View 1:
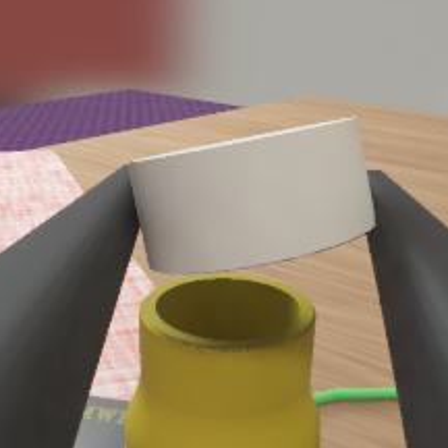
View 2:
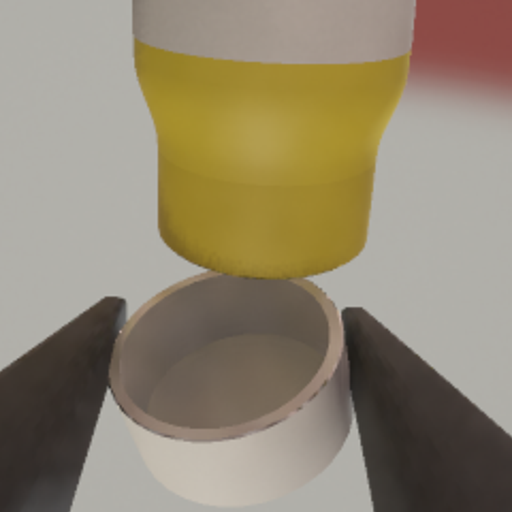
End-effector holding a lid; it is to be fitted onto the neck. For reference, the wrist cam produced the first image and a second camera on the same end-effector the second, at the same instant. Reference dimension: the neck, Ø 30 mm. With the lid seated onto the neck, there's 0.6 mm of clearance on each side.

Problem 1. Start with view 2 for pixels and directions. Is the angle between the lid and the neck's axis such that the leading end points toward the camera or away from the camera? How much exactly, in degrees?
toward, 11°
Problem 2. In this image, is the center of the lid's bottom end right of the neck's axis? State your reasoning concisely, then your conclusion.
Leading end at (222, 343), neck at (262, 230)
Gap along the axis ≈ 14.5 mm
Pushed straight on, it lands at (225, 254)
Its miss has a component of 35.9 px left
Scale that way ≈ 7.19 px/mm
Offset = 35.9 / 7.19 = 5.0 mm
So: no
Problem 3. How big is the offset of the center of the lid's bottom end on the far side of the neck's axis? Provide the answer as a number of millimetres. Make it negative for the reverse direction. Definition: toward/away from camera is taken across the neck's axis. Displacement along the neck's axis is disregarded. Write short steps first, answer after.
View 2: leading end at (222, 343), neck at (262, 230)
View 1: leading end at (262, 244), neck at (228, 306)
Let g be the gap along the axis, d the offset away from view 2's camera, and s the offset to the right in view 2
s ≈ -5.0 mm
In view 2 it looks 16.6 mm out along the axis: 0.9 g - 0.43 d - 0.01 s = 16.6
In view 1 it looks 9.7 mm out along the axis: 0.9 g + 0.43 d + 0.01 s = 9.7
Solving: g = 14.6 mm, d = -7.9 mm
So: -7.9
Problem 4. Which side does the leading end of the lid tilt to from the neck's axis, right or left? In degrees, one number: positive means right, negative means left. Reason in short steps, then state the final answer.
Leading end at (222, 343)
10 mm back along its center line: (236, 388)
If it were straight, that would be at (220, 397)
The difference has a component of 15.3 px right
At about 6.56 px/mm, that's 15.3 / 6.56 = 2.3 mm
Its rear end leans asin(2.3 / 10) = 13° that way, so its leading end points left
So: -13
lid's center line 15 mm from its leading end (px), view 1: (243, 147)
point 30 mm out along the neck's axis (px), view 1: (234, 133)
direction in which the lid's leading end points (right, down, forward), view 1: [0.19, 0.98, -0.02]
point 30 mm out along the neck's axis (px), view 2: (252, 395)
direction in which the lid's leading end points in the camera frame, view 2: [-0.24, -0.77, -0.60]
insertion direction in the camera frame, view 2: [0.01, -0.89, -0.46]
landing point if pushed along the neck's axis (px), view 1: (257, 329)
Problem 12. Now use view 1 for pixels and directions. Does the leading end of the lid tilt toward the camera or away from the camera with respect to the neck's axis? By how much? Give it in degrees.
toward, 11°
